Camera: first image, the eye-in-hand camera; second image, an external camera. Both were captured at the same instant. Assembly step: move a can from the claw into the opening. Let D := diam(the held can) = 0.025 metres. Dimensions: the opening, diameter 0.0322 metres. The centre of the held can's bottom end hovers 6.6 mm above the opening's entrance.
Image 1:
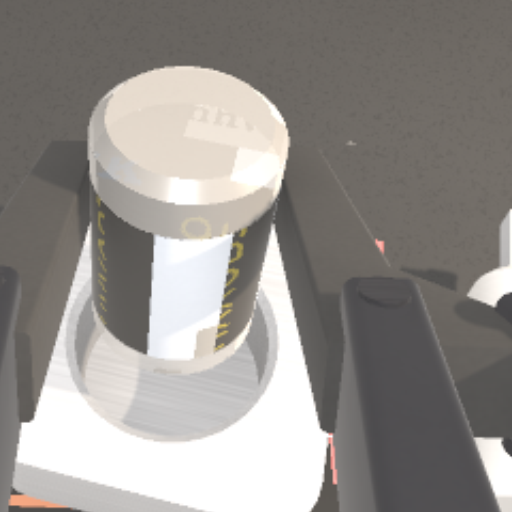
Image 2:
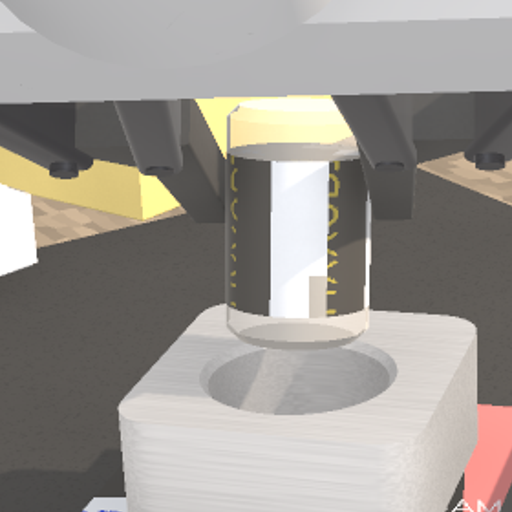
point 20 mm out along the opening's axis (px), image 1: (172, 276)
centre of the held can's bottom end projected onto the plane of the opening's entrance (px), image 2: (298, 370)
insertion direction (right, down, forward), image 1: [0.00, 0.60, 0.80]
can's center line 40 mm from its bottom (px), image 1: (189, 122)
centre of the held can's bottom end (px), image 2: (296, 336)
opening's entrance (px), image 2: (298, 372)
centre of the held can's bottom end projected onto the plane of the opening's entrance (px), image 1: (171, 328)
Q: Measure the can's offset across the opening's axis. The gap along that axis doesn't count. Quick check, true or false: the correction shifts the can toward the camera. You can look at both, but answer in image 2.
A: True
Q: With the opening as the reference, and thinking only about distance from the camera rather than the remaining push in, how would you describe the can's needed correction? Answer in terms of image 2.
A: Closer to the camera
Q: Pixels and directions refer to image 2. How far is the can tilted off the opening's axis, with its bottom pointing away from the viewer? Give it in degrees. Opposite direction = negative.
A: -9
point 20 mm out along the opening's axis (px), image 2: (292, 266)
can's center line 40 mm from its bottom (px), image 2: (299, 108)
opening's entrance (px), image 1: (171, 334)
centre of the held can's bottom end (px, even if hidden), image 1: (172, 310)
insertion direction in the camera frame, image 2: [0.06, 0.93, 0.36]
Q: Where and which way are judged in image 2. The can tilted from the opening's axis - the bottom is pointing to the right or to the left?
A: left
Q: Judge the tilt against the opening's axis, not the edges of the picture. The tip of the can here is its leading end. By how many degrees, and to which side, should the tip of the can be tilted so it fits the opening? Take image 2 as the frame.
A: 4° to the right
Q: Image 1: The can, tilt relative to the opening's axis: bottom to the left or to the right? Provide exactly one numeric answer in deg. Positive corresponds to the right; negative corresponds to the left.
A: -3
